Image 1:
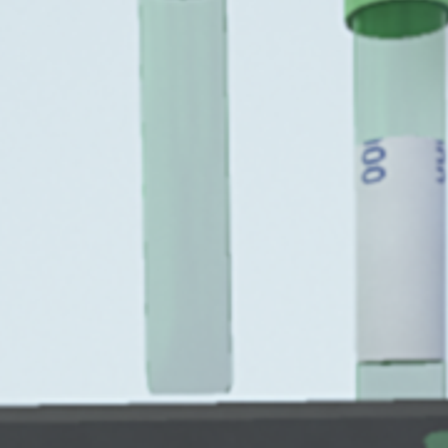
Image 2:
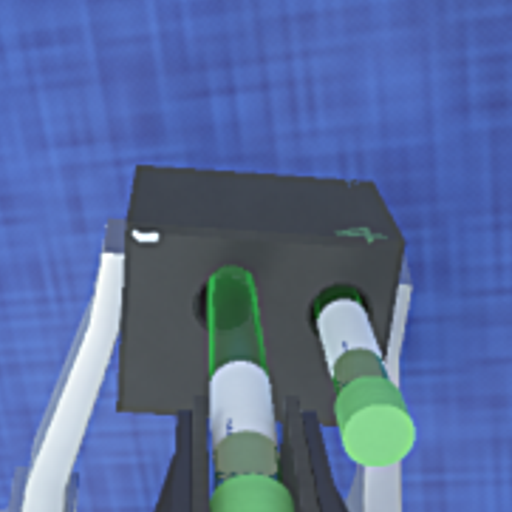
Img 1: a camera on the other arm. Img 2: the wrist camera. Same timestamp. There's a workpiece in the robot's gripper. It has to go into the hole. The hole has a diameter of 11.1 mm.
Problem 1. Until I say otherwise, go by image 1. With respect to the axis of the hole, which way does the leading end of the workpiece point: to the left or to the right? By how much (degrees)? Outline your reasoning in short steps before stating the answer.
Leading end at (189, 394)
30 mm back along its center line: (184, 107)
If it were straight, that would be at (184, 107)
The difference has a component of 0.0 px to the left
At about 9.54 px/mm, that's 0.0 / 9.54 = 0.0 mm
Its back end leans asin(0.0 / 30) = 0° that way
So: 0°

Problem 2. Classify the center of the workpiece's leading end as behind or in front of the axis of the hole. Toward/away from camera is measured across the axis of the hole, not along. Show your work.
Image 1: leading end at (189, 394), hole at (182, 408)
Image 2: leading end at (231, 286), hole at (225, 305)
Let g be the gap along the axis, d the offset away from image 1's camera, and s the offset to the right in image 1
s ≈ 0.8 mm
In image 1 it looks 1.4 mm out along the axis: 1.0 g - 0.02 d = 1.4
In image 2 it looks -3.6 mm out along the axis: 0.39 g - 0.92 d + 0.11 s = -3.6
Solving: g = 1.5 mm, d = 4.6 mm
So: behind

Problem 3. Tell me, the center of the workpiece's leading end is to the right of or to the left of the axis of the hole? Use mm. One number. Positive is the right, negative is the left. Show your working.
Leading end at (189, 394), hole at (182, 408)
Gap along the axis ≈ 1.5 mm
Pushed straight in, it lands at (190, 408)
Its miss has a component of 7.2 px to the right
Scale that way ≈ 9.56 px/mm
Offset = 7.2 / 9.56 = 0.8 mm
So: 0.8
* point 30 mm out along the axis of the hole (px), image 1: (177, 108)
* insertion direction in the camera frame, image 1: [0.01, 1.00, 0.07]
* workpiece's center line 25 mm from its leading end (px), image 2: (235, 340)
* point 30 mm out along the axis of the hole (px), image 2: (230, 373)
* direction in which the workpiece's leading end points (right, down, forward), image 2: [0.02, -0.43, 0.90]
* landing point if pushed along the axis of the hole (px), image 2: (230, 283)

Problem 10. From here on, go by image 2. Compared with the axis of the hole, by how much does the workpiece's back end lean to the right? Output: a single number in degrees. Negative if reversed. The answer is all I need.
0
